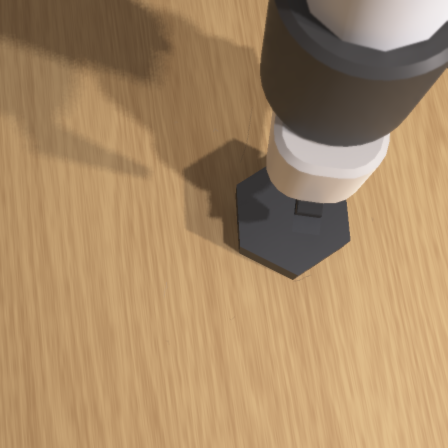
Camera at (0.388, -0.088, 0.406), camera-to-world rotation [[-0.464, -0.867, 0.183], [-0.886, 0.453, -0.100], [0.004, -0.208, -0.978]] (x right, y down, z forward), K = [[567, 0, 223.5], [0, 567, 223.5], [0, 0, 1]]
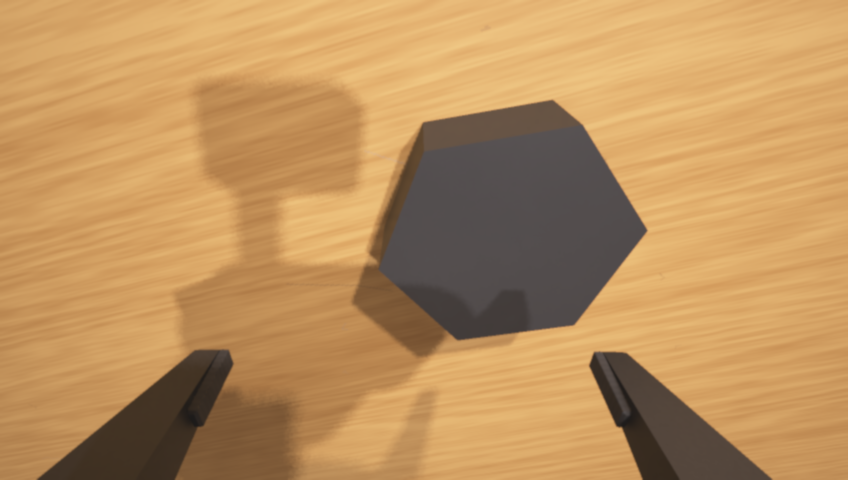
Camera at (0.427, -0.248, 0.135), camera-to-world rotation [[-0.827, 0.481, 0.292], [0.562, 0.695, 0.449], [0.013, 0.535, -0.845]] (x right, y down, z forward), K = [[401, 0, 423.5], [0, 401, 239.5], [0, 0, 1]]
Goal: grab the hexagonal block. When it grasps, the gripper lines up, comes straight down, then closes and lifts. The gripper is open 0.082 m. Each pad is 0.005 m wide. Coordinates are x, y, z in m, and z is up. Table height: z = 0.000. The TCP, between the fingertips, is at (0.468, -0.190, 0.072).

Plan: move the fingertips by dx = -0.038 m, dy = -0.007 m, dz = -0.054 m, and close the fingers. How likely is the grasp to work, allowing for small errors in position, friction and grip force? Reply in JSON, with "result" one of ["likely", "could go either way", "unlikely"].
{"result": "could go either way"}
